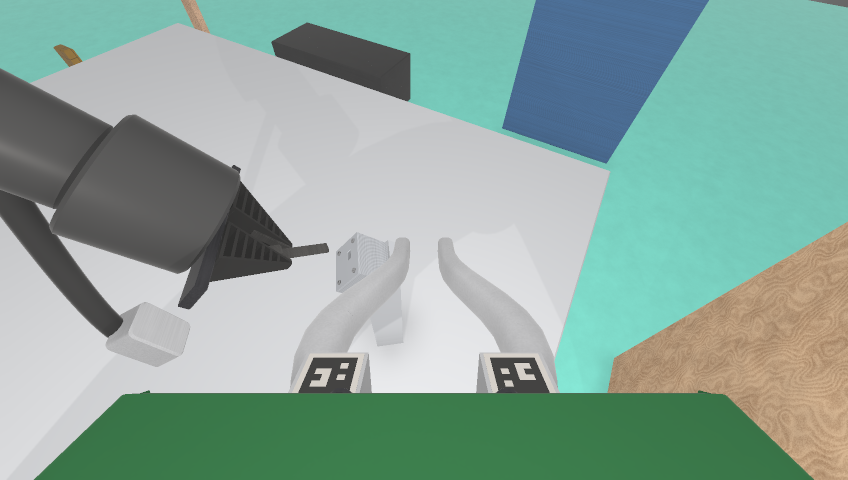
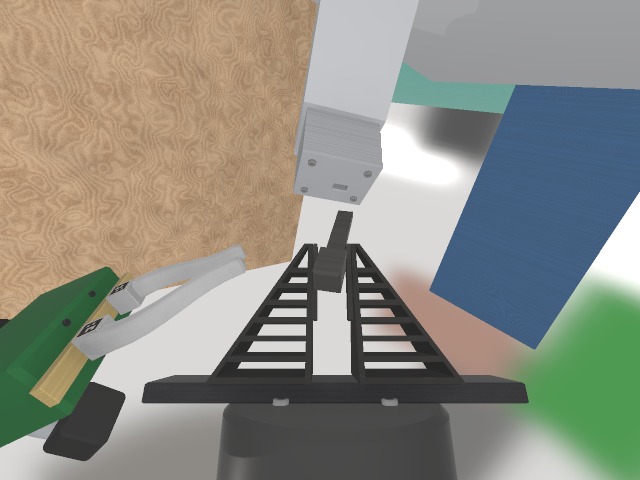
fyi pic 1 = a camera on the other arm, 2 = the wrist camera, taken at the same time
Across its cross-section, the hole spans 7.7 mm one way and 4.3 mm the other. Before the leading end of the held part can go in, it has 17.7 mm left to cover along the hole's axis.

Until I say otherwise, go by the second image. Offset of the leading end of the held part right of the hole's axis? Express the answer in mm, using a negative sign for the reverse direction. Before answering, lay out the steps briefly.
Tip at [345, 214], hole at [339, 187]
Gap along the axis ≈ 17.7 mm
Pushed straight in, it lands at [345, 185]
Its miss has a component of 5.9 px right
Scale that way ≈ 1.91 px/mm
Offset = 5.9 / 1.91 = 3.1 mm
=> 3.1
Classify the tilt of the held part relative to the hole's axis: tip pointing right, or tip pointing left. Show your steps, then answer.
Tip at [345, 214]
30 mm back along its center line: [335, 252]
If it were straight, that would be at [344, 271]
The difference has a component of 10.0 px left
At about 2.36 px/mm, that's 10.0 / 2.36 = 4.2 mm
Its rear end leans asin(4.2 / 30) = 8° that way, so its tip points right
=> Right
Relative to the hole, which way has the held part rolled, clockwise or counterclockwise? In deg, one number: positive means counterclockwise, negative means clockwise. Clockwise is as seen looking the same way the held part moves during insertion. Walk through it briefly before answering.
Across its tip, its midline runs from [338, 213] to [352, 214]
Matched to the hole, that would run from [338, 211] to [352, 216]
So it's rolled about 18° counterclockwise
=> 18
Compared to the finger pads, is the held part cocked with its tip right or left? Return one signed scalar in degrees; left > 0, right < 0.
-12
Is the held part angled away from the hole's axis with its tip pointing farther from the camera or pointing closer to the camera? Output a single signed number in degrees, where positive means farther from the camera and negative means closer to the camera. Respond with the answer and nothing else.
26
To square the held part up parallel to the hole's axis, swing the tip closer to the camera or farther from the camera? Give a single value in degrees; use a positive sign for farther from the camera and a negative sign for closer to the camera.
-26
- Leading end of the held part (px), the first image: [327, 247]
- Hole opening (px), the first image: [349, 255]
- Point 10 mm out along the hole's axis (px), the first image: [337, 251]
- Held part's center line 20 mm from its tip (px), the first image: [300, 251]
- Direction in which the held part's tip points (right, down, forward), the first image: [0.86, -0.13, 0.49]
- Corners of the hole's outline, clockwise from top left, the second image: [334, 183], [348, 186], [345, 191], [331, 188]
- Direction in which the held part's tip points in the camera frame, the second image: [0.22, -0.60, 0.77]
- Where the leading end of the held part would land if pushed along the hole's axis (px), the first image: [347, 253]
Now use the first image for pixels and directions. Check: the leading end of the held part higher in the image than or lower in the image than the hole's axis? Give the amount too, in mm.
0.5 mm higher
